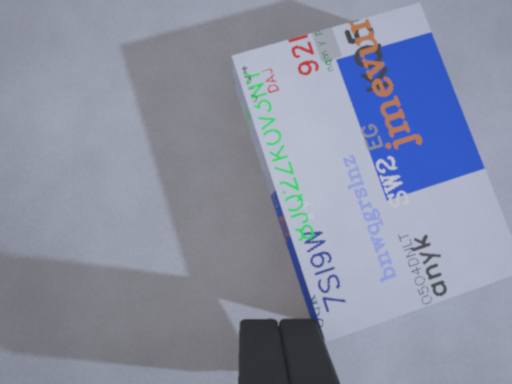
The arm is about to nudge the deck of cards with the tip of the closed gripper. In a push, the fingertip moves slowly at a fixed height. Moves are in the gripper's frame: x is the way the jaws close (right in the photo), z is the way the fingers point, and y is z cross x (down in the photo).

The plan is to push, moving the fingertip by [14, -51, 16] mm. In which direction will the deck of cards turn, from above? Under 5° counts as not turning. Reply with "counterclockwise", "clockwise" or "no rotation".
no rotation

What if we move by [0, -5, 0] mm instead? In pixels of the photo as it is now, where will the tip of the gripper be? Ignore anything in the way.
[277, 340]

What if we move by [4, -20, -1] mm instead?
[294, 293]
